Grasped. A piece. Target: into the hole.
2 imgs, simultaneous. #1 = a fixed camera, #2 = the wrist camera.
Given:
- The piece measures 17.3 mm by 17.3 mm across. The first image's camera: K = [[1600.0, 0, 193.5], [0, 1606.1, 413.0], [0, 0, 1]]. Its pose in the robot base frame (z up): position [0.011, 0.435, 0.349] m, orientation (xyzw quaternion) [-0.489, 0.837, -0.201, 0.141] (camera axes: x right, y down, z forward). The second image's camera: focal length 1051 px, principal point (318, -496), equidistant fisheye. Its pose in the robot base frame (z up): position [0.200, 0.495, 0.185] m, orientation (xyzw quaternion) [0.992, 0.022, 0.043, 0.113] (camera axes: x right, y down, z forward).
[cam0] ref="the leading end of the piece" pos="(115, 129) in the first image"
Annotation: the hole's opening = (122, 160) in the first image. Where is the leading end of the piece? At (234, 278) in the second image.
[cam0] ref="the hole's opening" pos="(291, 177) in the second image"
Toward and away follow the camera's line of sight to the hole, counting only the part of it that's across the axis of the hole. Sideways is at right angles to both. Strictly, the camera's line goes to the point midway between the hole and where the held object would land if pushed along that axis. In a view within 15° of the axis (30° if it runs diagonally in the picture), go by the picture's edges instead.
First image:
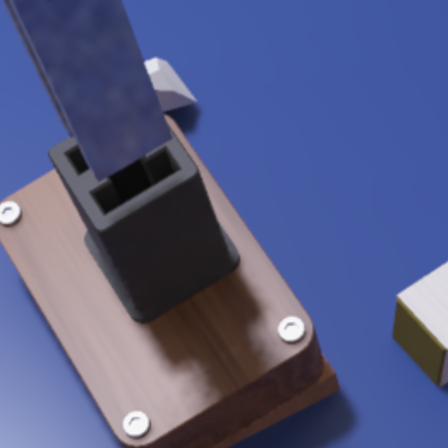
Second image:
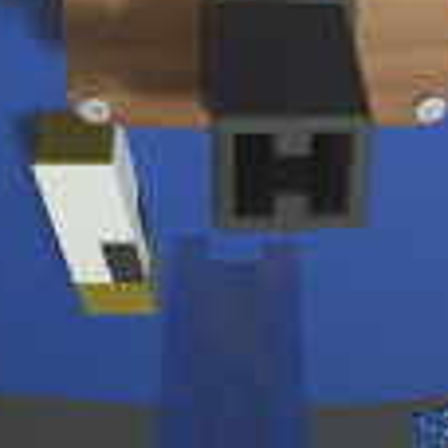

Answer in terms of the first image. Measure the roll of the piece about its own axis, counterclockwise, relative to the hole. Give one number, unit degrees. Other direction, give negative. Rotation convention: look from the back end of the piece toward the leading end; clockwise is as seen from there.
-0.6
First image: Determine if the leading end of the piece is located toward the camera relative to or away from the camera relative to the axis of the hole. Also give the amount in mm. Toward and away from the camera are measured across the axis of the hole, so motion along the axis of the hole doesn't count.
9.7 mm toward
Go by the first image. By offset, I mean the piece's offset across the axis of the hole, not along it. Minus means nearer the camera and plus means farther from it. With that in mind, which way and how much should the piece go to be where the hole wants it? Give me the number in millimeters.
+9.7 mm
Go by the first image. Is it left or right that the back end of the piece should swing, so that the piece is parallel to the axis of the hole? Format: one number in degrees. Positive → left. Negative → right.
0.3
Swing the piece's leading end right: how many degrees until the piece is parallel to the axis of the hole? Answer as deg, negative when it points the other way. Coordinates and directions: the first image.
0.3
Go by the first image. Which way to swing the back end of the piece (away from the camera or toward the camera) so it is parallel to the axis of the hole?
away
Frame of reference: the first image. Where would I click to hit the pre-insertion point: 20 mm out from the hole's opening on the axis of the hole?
(99, 110)
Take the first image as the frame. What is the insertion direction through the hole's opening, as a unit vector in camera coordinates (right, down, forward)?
[0.20, 0.39, 0.90]
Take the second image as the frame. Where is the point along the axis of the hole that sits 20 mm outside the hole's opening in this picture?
(300, 256)
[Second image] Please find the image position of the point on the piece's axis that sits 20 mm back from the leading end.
(233, 376)
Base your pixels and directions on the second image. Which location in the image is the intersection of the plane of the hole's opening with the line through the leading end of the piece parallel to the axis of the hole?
(231, 178)
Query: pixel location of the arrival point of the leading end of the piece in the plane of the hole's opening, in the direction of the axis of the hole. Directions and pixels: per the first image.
(143, 192)
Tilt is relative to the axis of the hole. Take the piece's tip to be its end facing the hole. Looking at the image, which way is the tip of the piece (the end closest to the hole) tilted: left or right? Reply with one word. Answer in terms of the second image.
right
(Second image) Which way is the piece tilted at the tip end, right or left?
Right
